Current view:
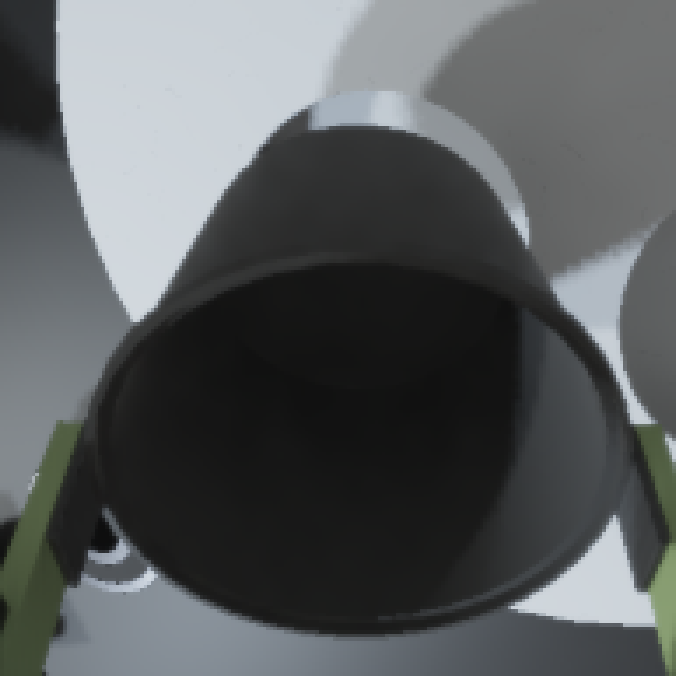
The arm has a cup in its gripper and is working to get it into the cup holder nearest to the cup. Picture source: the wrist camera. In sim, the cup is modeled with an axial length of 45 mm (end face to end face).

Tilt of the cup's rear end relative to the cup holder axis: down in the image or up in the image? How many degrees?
15° down

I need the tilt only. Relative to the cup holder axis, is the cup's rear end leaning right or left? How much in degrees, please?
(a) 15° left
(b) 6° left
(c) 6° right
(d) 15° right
d

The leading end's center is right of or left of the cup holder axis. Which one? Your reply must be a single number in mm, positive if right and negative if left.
+2

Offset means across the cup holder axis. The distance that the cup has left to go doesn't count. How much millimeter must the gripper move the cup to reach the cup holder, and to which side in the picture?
2 mm to the left
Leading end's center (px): (359,269)
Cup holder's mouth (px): (375,243)
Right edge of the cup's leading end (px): (514,264)
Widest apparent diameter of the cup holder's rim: 304 px
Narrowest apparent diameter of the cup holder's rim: 282 px
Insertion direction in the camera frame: [0.32, -0.42, 0.85]
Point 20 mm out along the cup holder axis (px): (341,277)
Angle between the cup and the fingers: 0°
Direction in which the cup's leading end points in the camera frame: [0.04, -0.66, 0.75]
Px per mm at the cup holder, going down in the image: 5.7
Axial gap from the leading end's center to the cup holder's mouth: 16 mm
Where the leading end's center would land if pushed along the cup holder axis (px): (384,244)
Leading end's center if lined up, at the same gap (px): (349,269)
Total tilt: 22°
